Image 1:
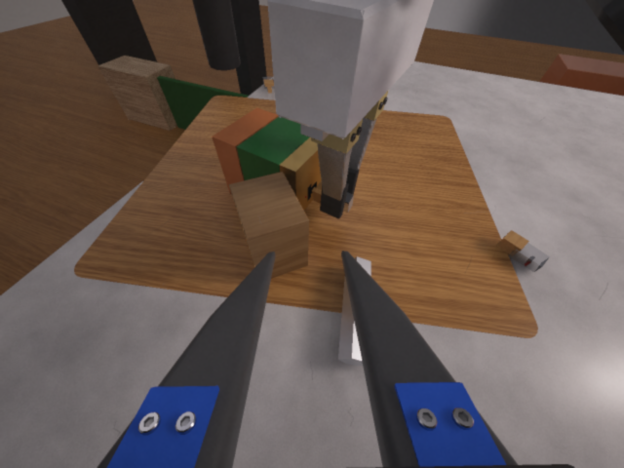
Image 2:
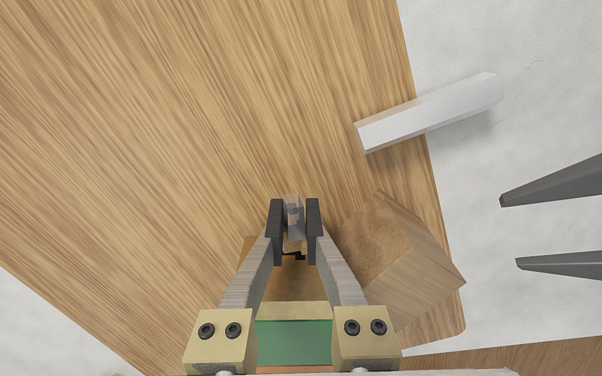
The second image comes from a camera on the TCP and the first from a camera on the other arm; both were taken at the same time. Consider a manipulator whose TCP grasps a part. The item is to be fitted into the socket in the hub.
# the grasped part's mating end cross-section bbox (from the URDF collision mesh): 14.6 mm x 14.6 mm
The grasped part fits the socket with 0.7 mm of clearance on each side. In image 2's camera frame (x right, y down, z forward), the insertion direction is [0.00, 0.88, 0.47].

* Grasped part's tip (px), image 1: (316, 189)
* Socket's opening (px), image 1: (312, 189)
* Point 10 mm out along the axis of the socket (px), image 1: (321, 193)
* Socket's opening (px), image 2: (291, 250)
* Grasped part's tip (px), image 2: (294, 248)
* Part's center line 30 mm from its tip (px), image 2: (293, 206)
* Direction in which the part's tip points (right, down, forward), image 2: [0.01, 0.89, 0.46]
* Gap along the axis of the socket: 5 mm
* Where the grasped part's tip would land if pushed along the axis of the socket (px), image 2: (294, 254)
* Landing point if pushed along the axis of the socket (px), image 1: (311, 187)
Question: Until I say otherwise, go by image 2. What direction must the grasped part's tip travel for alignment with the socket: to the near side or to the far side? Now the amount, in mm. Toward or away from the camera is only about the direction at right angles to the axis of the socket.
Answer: Far side, 4 mm
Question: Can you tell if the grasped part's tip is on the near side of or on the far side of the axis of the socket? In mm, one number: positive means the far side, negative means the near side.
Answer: -4
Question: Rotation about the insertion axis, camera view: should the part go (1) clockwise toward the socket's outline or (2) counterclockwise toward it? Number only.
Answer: 1
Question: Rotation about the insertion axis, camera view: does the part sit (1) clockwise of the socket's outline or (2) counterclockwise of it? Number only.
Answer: 2
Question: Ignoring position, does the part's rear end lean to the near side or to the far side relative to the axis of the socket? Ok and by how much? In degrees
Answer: Far side, 1°
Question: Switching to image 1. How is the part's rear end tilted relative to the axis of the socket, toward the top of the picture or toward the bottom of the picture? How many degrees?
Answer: 0°
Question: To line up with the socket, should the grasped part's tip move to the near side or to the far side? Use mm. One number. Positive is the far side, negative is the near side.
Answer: 4
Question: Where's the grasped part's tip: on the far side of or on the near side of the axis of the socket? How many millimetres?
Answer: Near side, 4 mm
